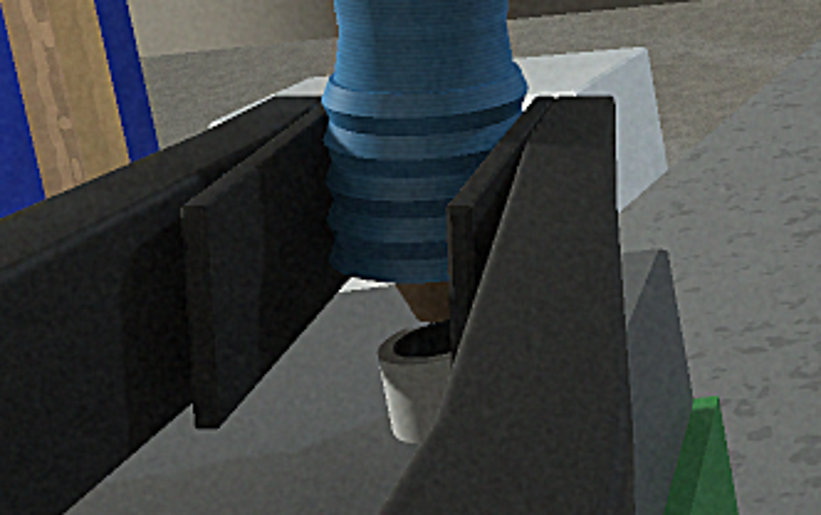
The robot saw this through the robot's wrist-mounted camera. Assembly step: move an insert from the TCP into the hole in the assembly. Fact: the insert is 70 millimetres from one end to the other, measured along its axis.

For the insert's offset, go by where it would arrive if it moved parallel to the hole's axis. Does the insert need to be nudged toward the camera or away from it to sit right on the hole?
Toward it

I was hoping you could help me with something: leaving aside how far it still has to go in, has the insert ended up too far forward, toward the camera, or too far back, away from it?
back

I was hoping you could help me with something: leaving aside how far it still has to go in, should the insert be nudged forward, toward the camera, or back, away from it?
forward

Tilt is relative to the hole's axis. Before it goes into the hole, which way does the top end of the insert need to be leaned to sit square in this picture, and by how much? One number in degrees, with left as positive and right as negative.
8.1°

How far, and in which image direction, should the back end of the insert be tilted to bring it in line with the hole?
8.1° to the left
